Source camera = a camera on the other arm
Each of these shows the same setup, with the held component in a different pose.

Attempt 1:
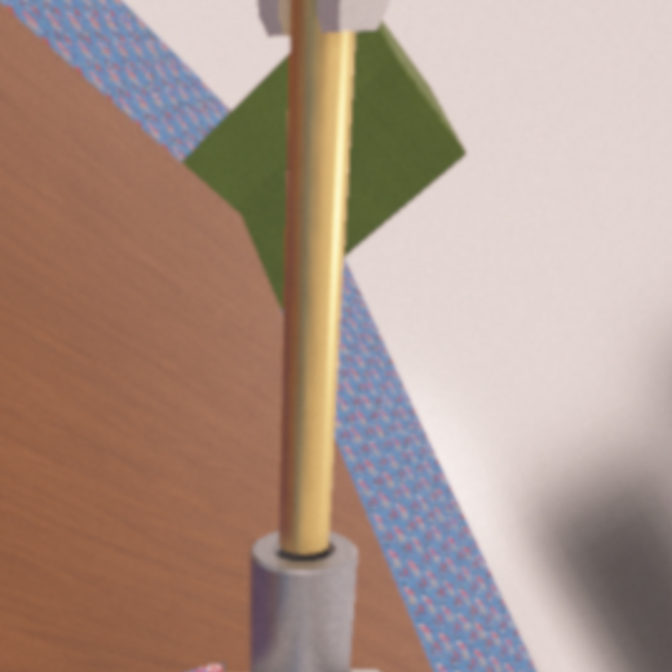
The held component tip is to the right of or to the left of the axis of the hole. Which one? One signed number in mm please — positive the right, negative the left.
0.0
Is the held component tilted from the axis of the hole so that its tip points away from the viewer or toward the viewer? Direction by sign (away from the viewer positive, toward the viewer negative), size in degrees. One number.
0.0
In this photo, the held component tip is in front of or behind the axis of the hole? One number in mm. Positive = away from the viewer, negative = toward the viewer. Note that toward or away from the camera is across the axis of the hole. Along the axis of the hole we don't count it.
0.0
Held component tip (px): [303, 543]
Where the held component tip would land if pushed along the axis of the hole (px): [303, 548]

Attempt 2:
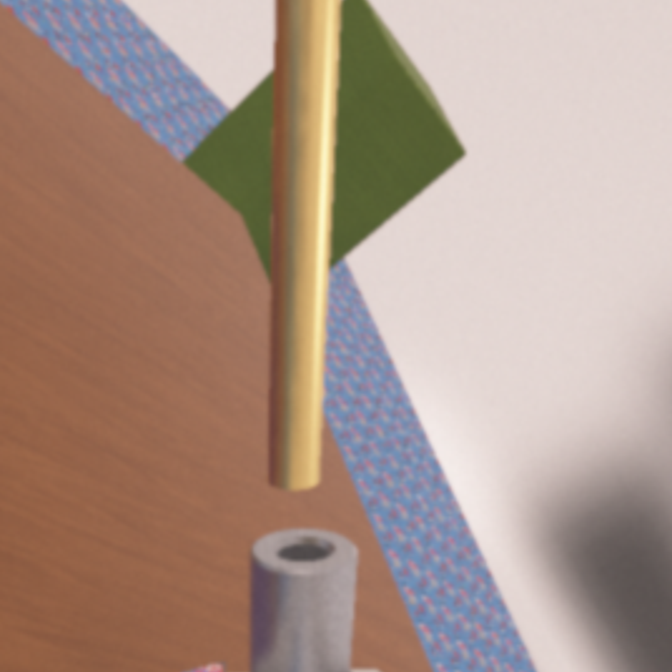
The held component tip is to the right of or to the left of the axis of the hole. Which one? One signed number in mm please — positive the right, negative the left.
-1.5
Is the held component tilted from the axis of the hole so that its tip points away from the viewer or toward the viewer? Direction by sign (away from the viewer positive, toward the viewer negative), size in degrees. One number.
0.0
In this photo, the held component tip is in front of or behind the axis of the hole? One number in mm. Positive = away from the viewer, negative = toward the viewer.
0.7
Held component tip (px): [293, 480]
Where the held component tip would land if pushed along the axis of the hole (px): [291, 546]

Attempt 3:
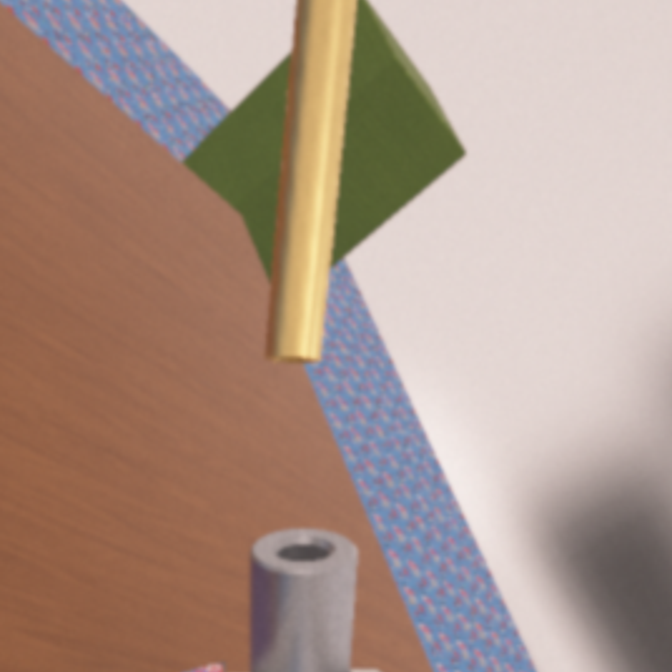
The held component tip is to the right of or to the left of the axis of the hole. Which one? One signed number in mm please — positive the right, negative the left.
-2.0
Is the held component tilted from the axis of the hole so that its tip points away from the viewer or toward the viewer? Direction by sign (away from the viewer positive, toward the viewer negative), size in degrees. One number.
-21.3
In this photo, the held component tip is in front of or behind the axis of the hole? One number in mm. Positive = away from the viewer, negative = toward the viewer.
-1.4
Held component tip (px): [292, 359]
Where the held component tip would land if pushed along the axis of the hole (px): [286, 553]

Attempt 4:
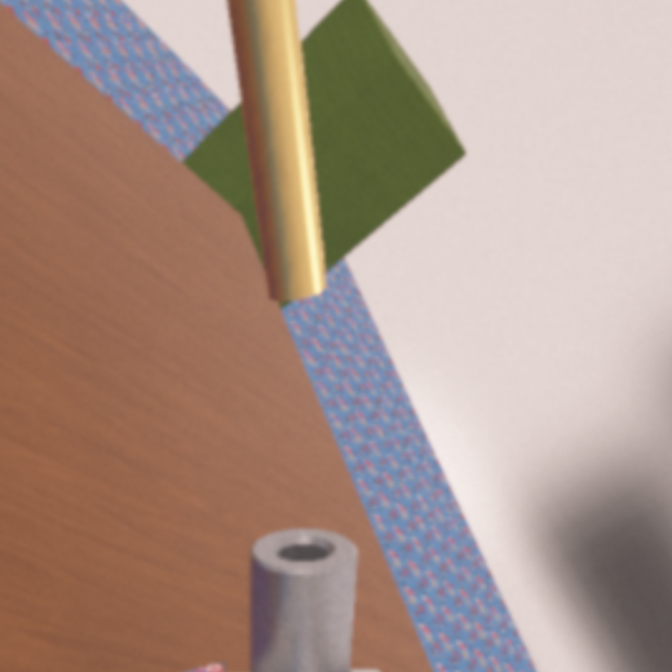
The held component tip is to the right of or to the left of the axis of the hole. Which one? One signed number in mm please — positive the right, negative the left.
-1.6
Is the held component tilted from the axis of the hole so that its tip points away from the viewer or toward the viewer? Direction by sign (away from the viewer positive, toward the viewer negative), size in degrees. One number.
6.7
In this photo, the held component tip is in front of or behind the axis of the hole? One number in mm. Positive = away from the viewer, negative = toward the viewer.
-1.2
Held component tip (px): [297, 290]
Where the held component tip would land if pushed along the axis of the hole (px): [289, 552]

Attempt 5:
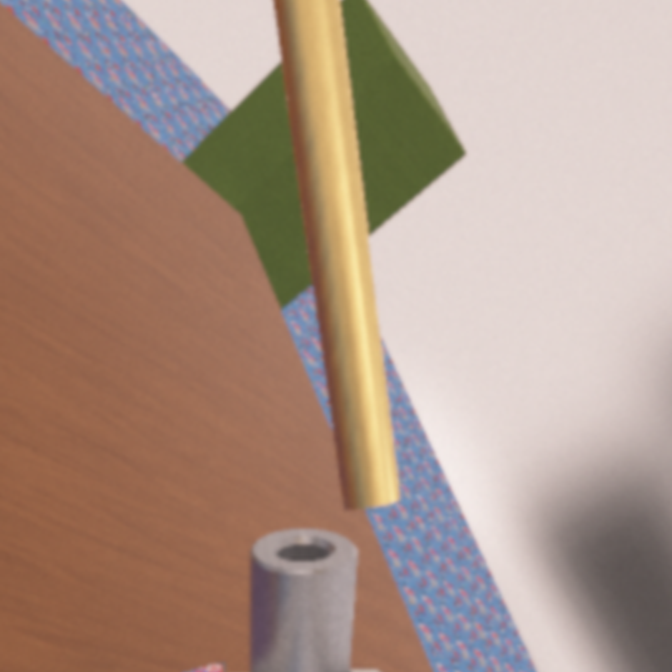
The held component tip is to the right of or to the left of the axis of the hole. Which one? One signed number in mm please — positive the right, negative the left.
7.6
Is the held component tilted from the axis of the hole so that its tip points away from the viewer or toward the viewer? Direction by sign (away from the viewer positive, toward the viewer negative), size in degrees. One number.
-15.0
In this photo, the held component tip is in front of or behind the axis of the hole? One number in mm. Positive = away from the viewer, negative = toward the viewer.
-9.4
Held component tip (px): [371, 503]
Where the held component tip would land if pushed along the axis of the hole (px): [365, 583]
